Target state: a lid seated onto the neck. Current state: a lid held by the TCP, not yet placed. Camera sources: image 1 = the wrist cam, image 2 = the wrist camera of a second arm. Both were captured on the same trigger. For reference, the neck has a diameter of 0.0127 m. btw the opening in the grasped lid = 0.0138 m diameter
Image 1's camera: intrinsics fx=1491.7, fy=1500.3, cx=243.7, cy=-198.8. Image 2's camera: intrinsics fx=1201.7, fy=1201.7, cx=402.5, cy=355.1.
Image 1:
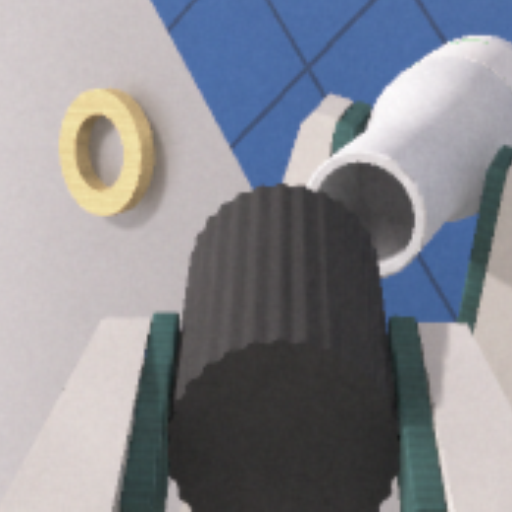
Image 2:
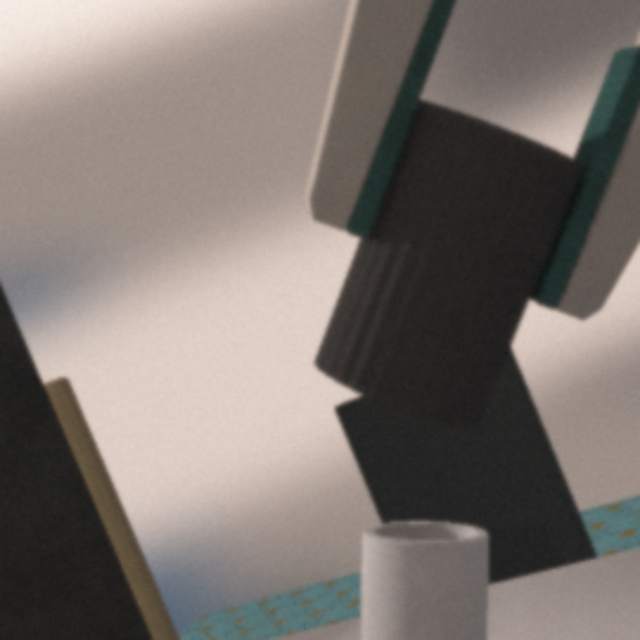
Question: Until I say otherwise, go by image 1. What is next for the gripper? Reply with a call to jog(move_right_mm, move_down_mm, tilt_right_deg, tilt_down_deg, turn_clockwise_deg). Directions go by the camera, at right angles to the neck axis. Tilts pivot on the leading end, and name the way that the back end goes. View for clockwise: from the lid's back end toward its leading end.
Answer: jog(3.6, -2.1, -18, -10, 0)
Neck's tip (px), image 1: (363, 214)
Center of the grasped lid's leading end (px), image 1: (284, 273)
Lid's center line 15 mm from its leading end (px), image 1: (283, 361)
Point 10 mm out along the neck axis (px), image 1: (334, 241)
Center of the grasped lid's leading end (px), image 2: (396, 393)
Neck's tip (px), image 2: (425, 531)
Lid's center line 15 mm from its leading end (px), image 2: (452, 250)
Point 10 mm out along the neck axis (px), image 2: (427, 432)
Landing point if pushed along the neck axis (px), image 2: (394, 536)
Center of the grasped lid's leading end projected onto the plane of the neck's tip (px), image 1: (329, 232)
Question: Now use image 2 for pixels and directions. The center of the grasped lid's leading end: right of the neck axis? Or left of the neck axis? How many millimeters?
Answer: 3.1 mm left
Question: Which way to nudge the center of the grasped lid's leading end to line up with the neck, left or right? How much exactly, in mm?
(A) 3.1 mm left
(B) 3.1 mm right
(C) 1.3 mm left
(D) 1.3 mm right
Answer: B
